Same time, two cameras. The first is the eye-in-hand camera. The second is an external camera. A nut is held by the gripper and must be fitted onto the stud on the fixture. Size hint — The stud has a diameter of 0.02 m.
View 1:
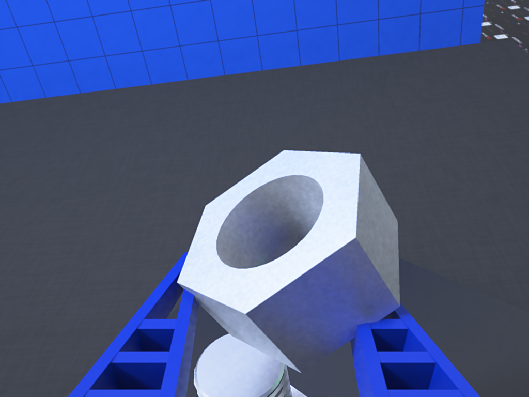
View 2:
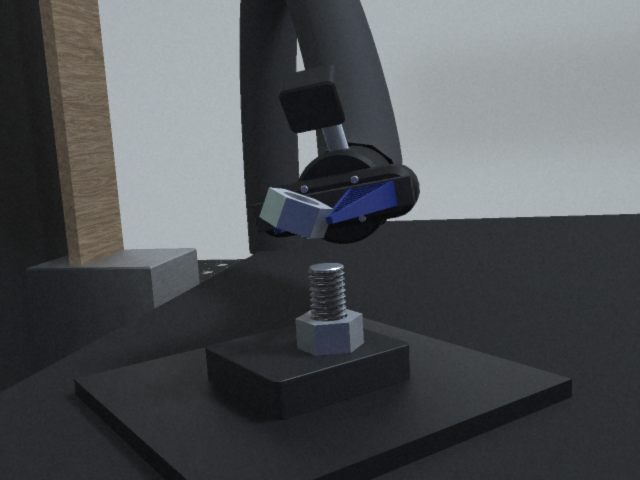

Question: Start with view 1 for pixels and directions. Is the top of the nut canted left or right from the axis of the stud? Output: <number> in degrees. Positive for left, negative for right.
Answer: 23
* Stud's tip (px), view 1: (239, 364)
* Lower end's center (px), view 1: (314, 279)
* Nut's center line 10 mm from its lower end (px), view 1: (288, 245)
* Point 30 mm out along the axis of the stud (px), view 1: (210, 256)
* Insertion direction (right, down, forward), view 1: [0.14, 0.82, 0.55]
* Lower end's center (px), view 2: (291, 227)
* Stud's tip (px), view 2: (325, 266)
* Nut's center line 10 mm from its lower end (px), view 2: (297, 210)
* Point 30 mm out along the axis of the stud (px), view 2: (322, 211)
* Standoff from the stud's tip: 21.7 mm
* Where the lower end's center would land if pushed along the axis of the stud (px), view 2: (294, 266)
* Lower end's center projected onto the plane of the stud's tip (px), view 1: (323, 356)
